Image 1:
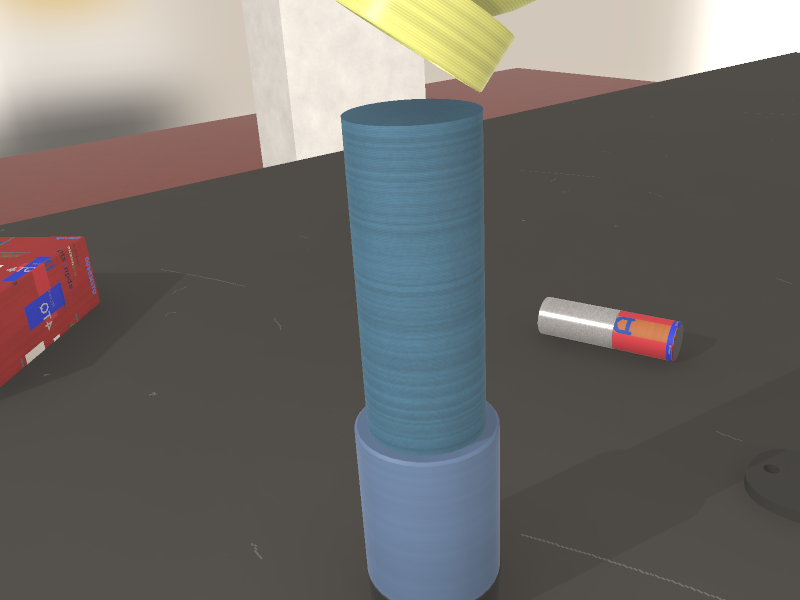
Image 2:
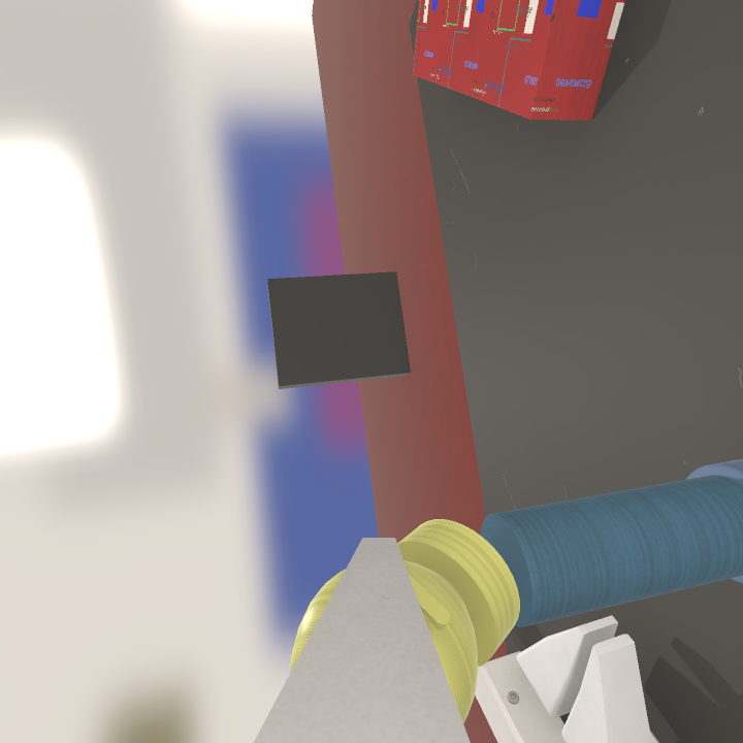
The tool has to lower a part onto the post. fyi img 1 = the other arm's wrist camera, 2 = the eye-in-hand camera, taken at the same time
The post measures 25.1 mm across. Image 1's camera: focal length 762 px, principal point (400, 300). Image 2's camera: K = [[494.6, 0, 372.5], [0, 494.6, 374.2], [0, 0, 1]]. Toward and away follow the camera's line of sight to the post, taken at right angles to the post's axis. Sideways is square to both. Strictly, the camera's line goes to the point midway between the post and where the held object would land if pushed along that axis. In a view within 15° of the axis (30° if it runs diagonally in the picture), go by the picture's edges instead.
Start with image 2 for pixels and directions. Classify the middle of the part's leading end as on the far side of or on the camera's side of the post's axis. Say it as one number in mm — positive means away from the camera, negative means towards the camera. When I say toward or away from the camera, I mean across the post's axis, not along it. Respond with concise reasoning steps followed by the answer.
Image 2: leading end at (460, 577), post at (503, 568)
Image 1: leading end at (408, 47), post at (411, 111)
Let g be the gap along the axis, d the offset away from image 2's camera, and s the offset downward in image 2
s ≈ 0.0 mm
In image 2 it looks 9.9 mm out along the axis: 0.92 g + 0.4 d = 9.9
In image 1 it looks 0.0 mm across the axis (right is positive): -0.59 d + 0.81 s = 0.0
Solving: g = 10.8 mm, d = 0.0 mm
=> 0.0
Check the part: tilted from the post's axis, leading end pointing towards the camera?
no
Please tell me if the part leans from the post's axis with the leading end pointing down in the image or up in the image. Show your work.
Leading end at (460, 577)
10 mm back along its center line: (436, 602)
If it were straight, that would be at (419, 585)
The difference has a component of 19.8 px down in the image
At about 4.98 px/mm, that's 19.8 / 4.98 = 4.0 mm
Its tail end leans asin(4.0 / 10) = 24° that way, so its leading end points up in the image
=> up
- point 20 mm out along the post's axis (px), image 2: (422, 585)
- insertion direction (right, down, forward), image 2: [0.97, -0.10, 0.22]
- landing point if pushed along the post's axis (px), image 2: (503, 568)
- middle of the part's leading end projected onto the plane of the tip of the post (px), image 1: (411, 111)
